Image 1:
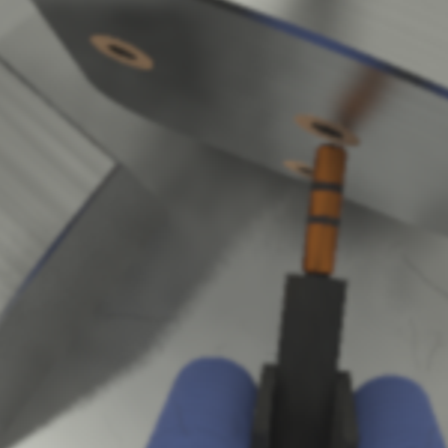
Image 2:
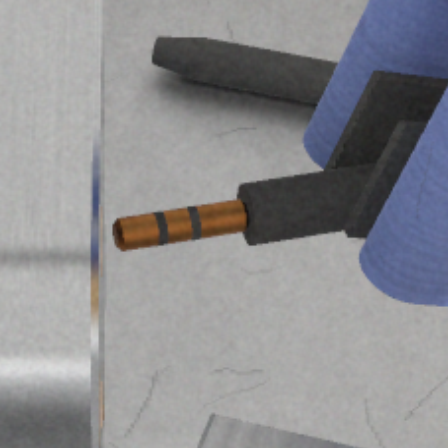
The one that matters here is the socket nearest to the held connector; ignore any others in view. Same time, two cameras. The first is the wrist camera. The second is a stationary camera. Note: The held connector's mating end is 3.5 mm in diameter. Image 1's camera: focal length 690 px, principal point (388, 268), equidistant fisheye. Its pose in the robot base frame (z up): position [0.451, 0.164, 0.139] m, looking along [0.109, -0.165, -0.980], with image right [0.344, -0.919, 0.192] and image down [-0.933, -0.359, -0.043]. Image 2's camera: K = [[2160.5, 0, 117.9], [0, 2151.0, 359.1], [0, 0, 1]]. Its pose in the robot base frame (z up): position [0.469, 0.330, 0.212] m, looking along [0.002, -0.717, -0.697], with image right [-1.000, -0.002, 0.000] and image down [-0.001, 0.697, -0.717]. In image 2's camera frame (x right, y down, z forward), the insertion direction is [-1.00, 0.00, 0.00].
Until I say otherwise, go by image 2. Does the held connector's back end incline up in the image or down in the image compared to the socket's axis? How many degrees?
up, 9 degrees
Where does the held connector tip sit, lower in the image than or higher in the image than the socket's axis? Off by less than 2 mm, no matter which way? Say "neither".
neither
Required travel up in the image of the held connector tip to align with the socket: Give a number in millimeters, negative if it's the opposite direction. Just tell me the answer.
-1
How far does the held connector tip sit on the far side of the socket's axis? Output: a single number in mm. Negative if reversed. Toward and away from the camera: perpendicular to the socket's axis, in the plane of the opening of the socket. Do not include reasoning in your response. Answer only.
1
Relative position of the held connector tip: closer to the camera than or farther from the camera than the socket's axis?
farther
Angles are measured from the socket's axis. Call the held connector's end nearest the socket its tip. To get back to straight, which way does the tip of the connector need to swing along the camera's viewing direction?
Away from the camera
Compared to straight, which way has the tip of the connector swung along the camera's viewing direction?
Toward the camera
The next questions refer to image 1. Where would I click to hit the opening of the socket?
(327, 130)
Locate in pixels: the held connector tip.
(332, 146)
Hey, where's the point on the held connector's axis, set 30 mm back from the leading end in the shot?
(301, 428)
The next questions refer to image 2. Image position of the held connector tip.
(115, 235)
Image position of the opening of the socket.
(102, 240)
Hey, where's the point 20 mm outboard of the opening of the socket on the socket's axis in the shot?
(298, 241)
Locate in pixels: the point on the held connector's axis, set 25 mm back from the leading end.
(347, 198)
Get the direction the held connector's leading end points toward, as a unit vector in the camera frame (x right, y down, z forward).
[-0.97, 0.17, -0.18]
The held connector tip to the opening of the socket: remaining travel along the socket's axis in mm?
1 mm
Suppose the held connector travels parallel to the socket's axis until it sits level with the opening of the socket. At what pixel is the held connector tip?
(102, 235)
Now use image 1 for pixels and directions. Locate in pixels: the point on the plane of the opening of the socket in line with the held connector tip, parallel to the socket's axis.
(336, 135)
